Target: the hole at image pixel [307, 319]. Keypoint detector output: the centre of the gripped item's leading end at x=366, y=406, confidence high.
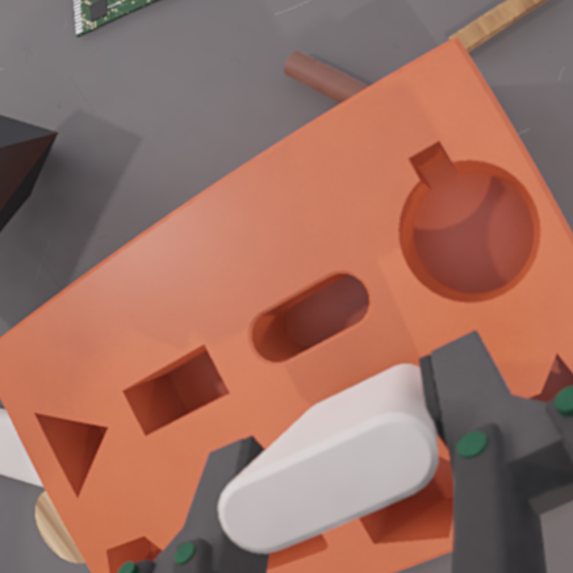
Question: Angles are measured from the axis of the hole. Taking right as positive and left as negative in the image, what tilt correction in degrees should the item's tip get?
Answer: 7°
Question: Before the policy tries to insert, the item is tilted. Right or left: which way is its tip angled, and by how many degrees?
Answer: Left, 7 degrees
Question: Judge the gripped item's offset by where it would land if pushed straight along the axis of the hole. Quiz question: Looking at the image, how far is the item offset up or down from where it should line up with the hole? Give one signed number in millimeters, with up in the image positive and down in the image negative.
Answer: -21 mm
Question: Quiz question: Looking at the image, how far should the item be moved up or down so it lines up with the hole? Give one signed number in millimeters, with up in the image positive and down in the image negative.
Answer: +21 mm
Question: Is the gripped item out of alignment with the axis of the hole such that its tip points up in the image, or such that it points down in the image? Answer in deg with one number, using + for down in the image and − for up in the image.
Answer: 6
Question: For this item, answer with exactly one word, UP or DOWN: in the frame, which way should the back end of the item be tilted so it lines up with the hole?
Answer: DOWN
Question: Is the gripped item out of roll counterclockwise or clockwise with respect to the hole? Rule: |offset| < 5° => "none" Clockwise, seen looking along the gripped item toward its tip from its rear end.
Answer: none
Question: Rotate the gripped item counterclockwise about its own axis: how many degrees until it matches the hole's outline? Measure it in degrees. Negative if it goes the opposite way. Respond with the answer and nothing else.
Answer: 1
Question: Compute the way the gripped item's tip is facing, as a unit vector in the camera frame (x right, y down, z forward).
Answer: [0.11, 0.04, 0.99]
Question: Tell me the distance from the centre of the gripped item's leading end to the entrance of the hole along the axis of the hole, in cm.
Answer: 0.9 cm
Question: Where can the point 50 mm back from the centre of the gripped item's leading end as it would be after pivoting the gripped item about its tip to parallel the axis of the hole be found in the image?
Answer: x=309, y=476
